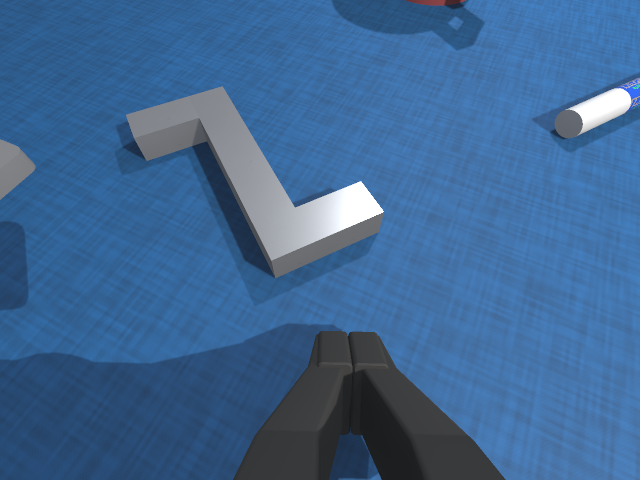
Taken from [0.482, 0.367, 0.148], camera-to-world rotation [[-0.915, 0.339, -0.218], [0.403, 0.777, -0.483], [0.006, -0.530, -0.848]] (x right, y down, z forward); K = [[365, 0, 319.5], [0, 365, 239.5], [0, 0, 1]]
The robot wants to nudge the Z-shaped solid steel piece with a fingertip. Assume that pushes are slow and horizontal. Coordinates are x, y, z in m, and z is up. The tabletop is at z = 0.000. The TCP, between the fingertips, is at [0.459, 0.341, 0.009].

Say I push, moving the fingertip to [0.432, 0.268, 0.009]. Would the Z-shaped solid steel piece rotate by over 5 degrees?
Yes

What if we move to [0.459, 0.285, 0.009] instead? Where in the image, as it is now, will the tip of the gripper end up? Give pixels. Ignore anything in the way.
[291, 244]
